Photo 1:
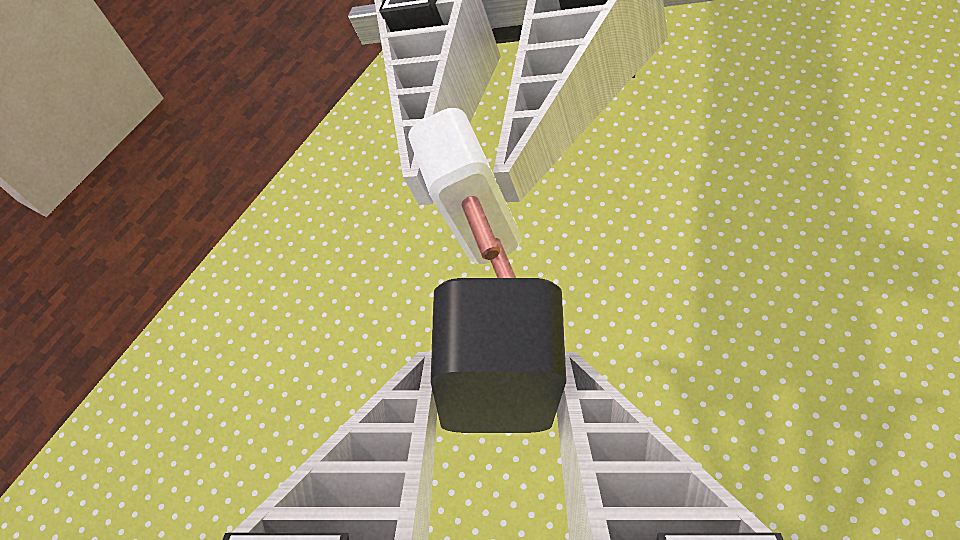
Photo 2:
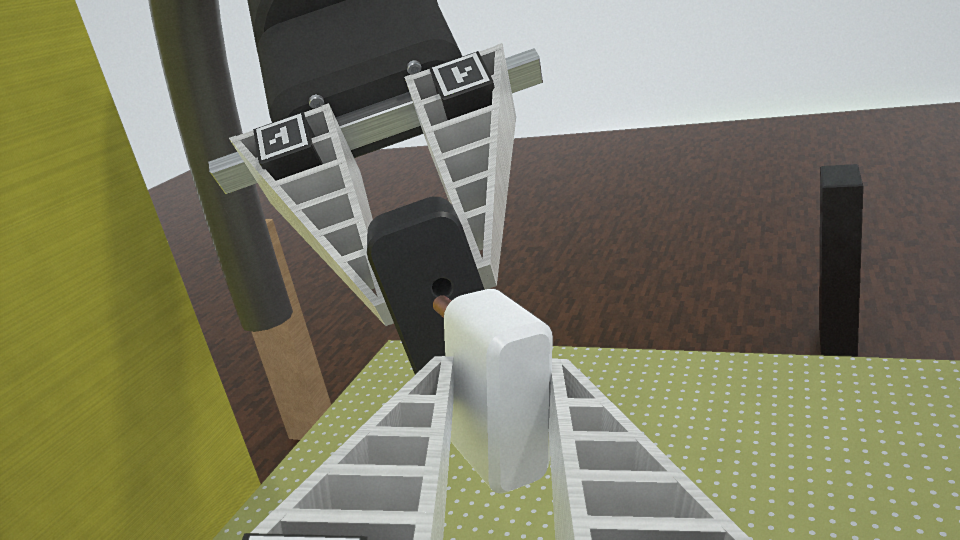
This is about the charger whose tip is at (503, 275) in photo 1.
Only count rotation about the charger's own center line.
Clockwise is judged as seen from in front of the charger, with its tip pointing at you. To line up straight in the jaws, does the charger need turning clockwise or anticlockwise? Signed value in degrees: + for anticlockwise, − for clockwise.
2.1
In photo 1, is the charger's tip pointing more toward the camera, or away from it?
toward
